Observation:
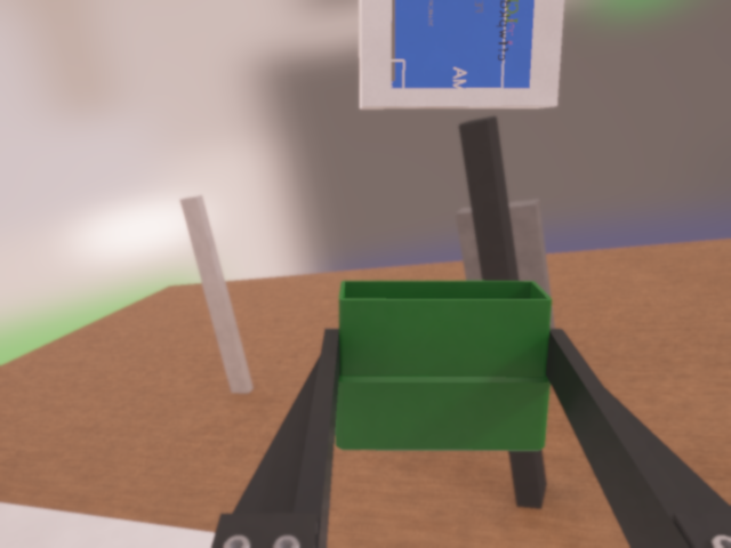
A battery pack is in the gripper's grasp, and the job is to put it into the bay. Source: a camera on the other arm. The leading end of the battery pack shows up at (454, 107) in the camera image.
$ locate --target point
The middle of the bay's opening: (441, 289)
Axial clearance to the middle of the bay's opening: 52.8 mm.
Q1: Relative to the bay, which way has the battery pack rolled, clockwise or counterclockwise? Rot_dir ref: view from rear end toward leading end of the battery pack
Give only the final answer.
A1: counterclockwise

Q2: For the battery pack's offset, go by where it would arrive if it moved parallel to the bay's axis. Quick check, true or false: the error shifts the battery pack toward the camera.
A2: False

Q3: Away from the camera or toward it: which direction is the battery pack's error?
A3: Away from the camera.

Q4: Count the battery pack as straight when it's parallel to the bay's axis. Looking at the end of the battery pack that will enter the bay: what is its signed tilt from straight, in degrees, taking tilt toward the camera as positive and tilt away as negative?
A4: 2°

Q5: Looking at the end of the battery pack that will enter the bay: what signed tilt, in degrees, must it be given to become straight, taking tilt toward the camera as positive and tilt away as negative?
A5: -2°

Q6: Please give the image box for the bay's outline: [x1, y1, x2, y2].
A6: [342, 281, 548, 299]

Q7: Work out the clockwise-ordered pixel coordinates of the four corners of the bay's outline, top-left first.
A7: (345, 281), (531, 281), (548, 299), (342, 298)

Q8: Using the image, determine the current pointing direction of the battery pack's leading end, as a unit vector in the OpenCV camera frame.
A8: [0.00, 0.97, 0.23]

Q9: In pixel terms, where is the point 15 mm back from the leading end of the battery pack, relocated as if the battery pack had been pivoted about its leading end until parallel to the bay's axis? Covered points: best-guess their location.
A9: (456, 55)

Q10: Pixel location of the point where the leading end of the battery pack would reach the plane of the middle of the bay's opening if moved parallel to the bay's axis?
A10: (448, 274)

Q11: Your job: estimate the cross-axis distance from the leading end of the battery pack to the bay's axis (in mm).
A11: 17.9 mm
